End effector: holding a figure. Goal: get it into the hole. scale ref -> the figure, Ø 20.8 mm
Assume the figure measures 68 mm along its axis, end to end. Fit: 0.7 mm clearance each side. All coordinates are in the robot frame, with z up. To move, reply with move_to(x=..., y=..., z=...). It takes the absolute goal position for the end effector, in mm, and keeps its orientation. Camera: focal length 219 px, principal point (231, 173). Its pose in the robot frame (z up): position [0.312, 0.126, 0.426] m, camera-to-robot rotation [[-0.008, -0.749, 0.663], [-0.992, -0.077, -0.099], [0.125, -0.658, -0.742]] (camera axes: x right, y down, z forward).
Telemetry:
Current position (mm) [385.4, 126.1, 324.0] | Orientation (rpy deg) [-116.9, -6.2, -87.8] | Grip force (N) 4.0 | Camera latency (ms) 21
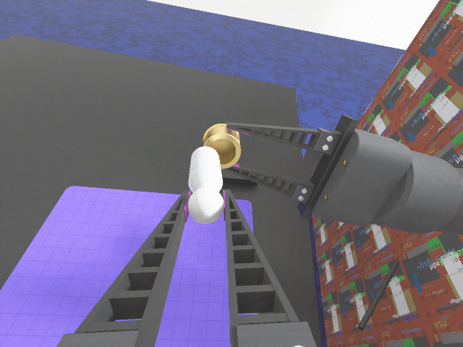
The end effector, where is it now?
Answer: [385.4, 126.1, 324.0]
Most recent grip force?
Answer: 4.0 N
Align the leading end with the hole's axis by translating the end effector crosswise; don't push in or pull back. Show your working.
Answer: Now at [385.4, 126.1, 324.0]
Move by [0.9, -12.7, 2.2]
x: 385.4 + 0.9 = 386.3
y: 126.1 - 12.7 = 113.4
z: 324.0 + 2.2 = 326.2
=> move_to(x=386.3, y=113.4, z=326.2)
